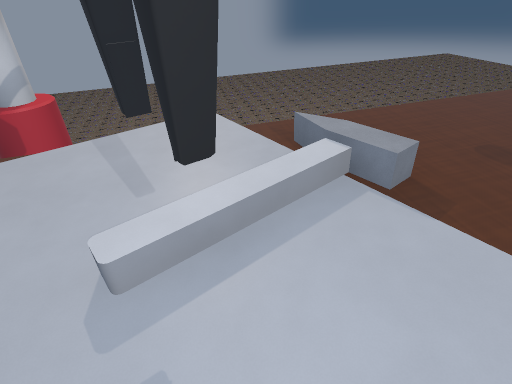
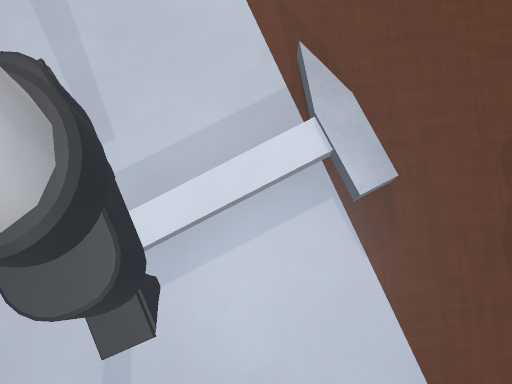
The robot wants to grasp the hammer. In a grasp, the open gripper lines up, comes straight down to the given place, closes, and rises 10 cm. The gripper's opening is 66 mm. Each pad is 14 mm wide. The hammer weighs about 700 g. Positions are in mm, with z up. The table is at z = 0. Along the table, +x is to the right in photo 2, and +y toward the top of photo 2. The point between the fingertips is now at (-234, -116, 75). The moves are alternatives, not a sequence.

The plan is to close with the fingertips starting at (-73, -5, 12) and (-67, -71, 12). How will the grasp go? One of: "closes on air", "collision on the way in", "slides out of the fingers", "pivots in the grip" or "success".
collision on the way in

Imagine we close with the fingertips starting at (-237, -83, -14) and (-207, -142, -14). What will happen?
A finger hits the table on the way in.

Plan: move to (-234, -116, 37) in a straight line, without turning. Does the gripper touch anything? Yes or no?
No

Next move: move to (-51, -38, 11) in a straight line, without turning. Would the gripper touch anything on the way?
Yes

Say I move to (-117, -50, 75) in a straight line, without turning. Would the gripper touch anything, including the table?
No

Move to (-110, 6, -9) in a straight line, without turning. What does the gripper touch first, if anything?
The hammer
